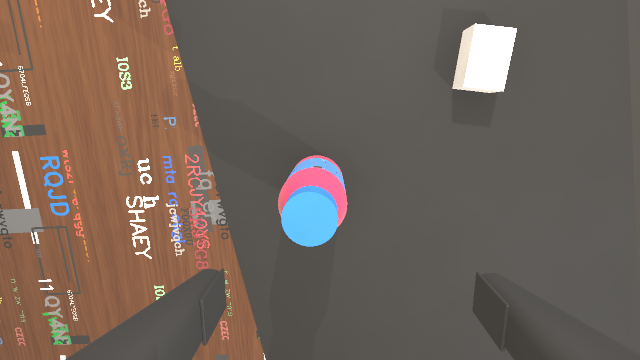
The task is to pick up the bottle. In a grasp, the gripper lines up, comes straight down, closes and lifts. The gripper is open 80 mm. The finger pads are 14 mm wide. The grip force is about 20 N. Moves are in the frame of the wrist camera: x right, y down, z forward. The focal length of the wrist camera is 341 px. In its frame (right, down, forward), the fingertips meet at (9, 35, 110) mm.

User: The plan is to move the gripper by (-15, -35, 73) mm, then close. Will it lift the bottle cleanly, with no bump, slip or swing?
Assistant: No.

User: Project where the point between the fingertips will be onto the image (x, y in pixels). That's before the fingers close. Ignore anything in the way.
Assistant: (309, 181)

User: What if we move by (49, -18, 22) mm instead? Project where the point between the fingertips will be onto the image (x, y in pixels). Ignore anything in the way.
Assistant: (469, 225)

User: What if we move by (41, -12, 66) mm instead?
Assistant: (416, 225)

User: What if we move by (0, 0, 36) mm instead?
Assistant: (341, 262)
